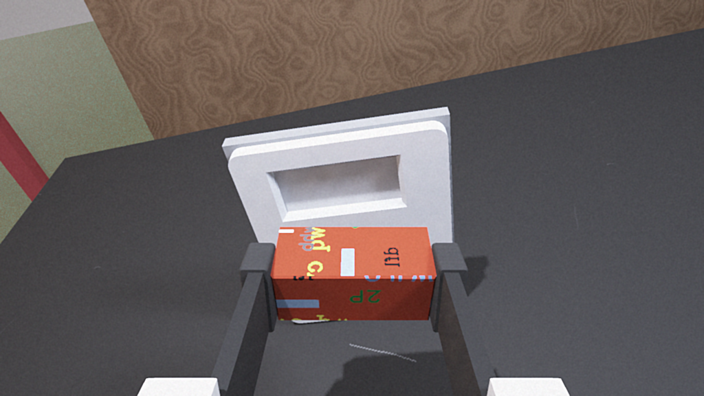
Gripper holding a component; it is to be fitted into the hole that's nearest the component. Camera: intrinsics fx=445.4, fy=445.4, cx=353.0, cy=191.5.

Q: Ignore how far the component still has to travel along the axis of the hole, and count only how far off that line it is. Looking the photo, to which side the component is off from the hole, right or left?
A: Right
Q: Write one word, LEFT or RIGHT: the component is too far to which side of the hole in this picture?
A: RIGHT
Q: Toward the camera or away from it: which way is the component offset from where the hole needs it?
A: Toward
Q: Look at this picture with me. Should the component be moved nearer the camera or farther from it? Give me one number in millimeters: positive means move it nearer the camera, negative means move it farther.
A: -1.1 mm
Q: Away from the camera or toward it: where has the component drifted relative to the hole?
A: Toward it
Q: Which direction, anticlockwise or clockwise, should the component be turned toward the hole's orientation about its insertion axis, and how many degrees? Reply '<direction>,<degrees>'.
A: anticlockwise,9
